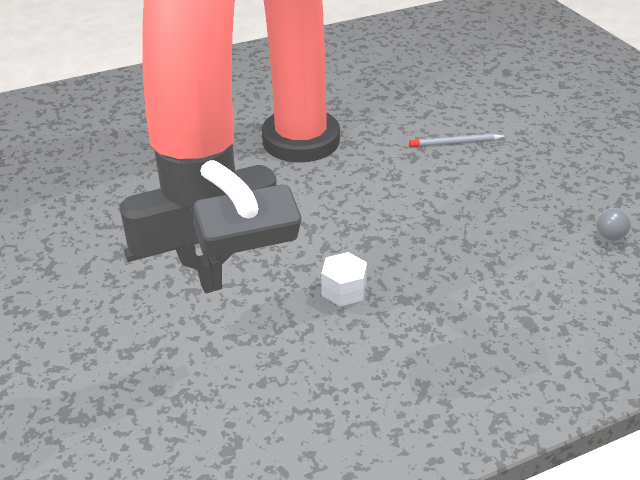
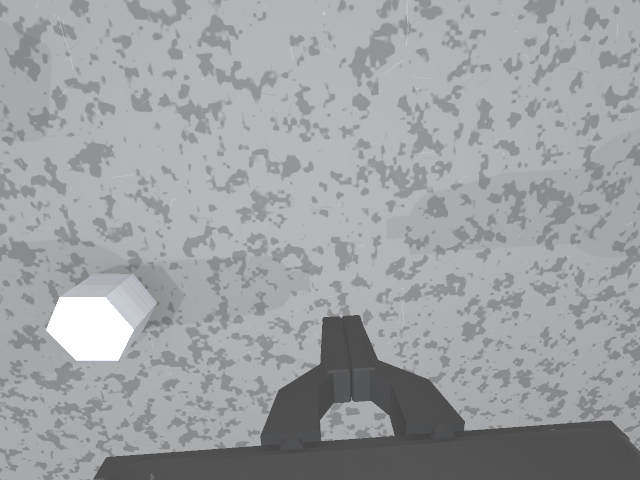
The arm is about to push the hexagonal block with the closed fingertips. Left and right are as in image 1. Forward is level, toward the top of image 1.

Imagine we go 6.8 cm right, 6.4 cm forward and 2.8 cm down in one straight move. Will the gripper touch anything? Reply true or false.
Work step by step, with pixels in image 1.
Path of the gripper's tip: (211, 286) to (297, 260)
Height above the table: 6.5 cm to 3.7 cm
Nothing is in the way.
Answer: false
